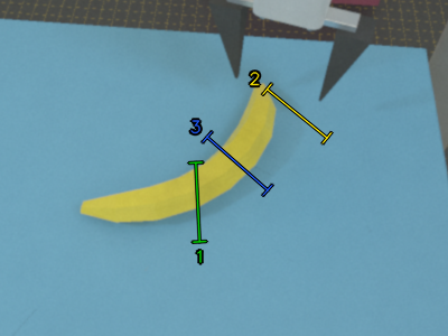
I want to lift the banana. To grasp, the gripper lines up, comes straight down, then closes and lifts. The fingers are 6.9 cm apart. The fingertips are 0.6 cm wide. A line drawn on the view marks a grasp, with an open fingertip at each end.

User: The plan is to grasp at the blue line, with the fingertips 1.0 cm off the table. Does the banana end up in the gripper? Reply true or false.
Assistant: true
